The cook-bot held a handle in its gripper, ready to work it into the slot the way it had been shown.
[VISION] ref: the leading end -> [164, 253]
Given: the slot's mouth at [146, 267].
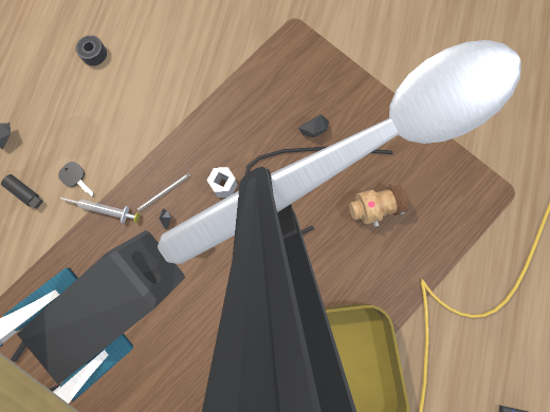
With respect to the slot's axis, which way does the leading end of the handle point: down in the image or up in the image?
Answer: up

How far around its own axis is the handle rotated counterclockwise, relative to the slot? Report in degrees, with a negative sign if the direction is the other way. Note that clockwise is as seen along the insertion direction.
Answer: 8

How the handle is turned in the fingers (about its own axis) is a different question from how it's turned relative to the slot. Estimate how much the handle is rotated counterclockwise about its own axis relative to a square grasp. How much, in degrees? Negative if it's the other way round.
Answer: -14

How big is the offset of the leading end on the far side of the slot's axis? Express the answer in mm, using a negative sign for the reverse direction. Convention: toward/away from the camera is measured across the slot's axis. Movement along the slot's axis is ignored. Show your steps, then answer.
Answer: Leading end at [164, 253], slot at [146, 267]
Gap along the axis ≈ 7.4 mm
Pushed straight in, it lands at [151, 263]
Its miss has a component of 6.4 px farther from the camera
Scale that way ≈ 1.5 px/mm
Offset = 6.4 / 1.5 = 4.3 mm
Answer: 4.3

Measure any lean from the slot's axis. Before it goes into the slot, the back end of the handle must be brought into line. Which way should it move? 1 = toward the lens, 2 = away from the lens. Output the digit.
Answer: 1

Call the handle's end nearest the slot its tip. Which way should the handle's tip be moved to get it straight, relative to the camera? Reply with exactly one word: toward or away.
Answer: away
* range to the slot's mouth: 16.2 cm
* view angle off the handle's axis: 61°
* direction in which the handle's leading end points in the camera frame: [-0.84, 0.48, 0.25]
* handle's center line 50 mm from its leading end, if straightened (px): [256, 174]
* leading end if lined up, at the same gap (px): [158, 256]
